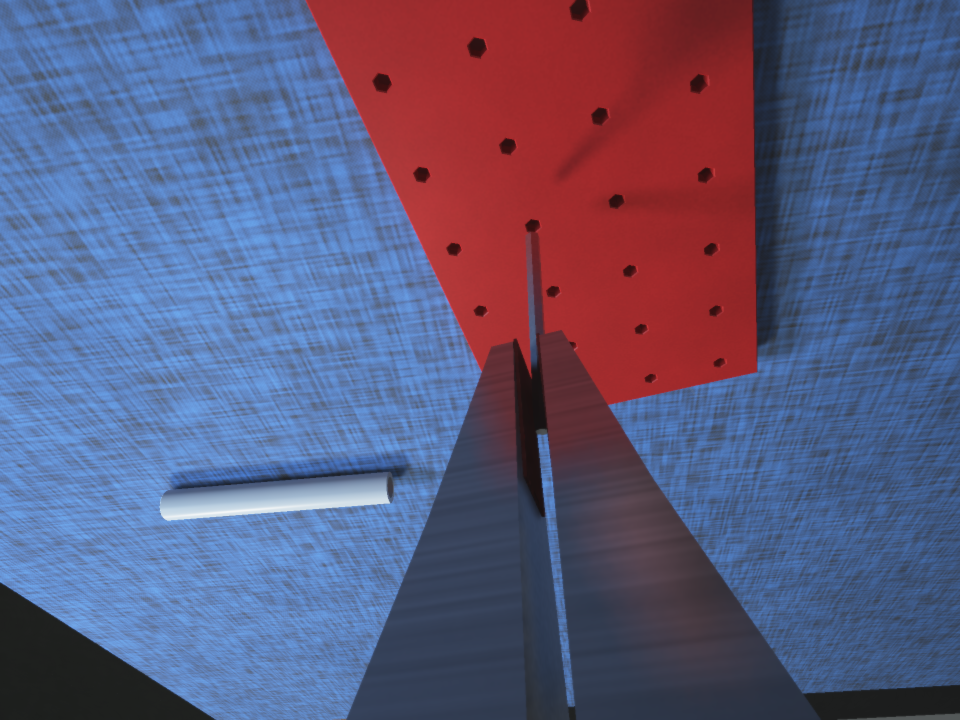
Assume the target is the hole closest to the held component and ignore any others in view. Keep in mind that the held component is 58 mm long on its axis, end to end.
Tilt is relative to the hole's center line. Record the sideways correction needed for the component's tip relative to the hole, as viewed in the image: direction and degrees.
Left, 4°
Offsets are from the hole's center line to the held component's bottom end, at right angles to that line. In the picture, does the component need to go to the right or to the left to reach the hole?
It needs to go to the right.
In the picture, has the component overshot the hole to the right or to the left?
It has overshot to the left.
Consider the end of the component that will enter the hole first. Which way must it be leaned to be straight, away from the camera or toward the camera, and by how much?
Away from the camera, 14°
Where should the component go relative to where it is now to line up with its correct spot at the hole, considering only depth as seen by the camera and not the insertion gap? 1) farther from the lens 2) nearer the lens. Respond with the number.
1
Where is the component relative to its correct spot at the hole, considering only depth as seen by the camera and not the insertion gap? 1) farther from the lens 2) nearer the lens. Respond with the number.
2
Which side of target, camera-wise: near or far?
Near.
